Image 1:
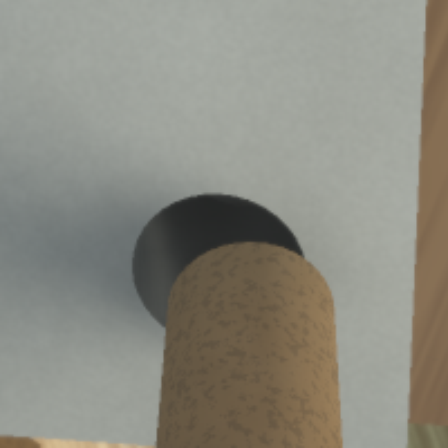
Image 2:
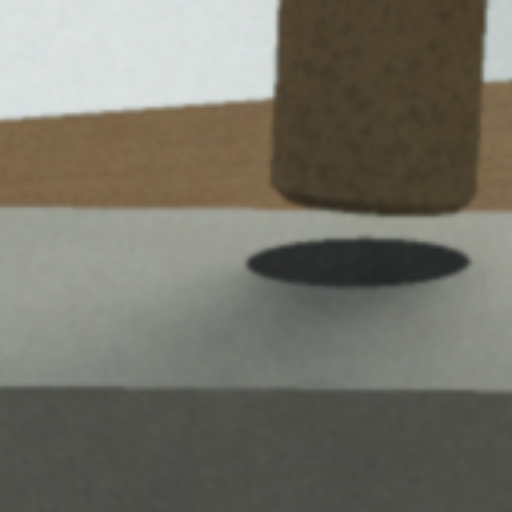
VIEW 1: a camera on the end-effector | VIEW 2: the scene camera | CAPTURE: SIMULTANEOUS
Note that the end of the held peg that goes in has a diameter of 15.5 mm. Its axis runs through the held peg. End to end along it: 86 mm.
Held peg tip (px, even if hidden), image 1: (251,304)
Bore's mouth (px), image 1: (219,272)
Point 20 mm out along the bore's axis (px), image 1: (193,407)
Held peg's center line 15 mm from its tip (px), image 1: (249,419)
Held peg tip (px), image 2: (372,203)
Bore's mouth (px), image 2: (358,261)
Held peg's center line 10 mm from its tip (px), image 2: (379,67)
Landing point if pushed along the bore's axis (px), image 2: (373,252)
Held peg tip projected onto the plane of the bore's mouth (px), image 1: (254,282)
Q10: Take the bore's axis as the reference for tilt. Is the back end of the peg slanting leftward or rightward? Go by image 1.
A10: It slants rightward.
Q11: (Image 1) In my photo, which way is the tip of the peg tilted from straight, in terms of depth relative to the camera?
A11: Toward the camera
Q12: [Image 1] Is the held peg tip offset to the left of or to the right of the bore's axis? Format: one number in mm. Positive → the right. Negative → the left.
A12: 3.5
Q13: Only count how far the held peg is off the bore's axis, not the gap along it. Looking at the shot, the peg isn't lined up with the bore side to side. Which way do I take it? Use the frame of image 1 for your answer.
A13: Left
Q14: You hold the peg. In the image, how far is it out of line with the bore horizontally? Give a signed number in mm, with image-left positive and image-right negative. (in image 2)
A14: -1.2 mm
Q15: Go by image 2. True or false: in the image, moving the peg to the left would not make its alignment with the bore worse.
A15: True
